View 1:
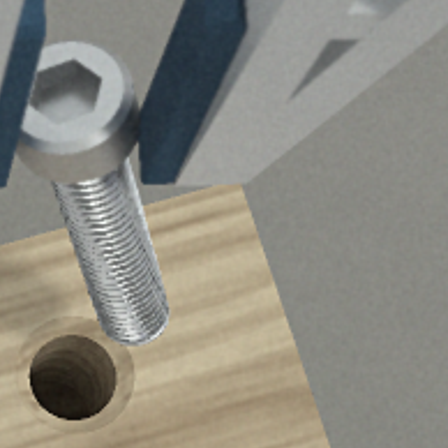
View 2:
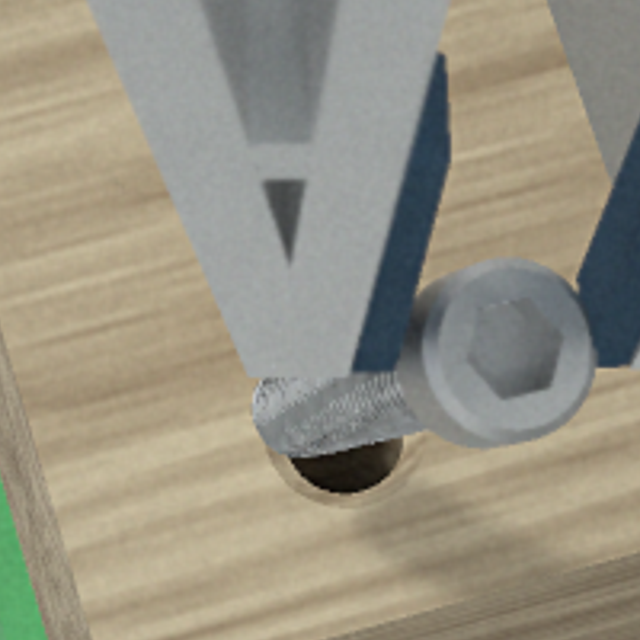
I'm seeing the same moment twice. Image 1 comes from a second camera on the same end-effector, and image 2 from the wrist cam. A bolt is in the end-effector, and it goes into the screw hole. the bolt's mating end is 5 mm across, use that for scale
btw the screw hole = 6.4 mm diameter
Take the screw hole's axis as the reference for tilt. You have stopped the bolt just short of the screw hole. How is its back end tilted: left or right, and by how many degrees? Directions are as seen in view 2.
Right, 17°
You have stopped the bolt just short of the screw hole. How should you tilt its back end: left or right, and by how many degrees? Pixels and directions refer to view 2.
Left, 17°
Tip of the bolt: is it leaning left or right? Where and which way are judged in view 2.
Left.
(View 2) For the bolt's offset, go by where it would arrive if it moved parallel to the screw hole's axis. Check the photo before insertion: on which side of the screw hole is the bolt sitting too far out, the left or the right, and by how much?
The left, 3 mm
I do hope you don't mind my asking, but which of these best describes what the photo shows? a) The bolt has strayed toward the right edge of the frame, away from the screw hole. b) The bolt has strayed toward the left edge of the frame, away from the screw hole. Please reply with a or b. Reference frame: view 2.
b
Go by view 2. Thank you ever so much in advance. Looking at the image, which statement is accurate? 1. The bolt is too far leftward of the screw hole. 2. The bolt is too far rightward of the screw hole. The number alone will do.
1
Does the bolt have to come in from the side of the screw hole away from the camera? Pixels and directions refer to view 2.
No
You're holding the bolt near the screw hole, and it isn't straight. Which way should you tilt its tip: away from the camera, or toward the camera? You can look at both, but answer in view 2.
toward
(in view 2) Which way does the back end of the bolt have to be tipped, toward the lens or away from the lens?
Away from the lens
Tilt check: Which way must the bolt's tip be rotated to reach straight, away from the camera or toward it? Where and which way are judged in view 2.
The tip must be rotated 11° toward the camera.
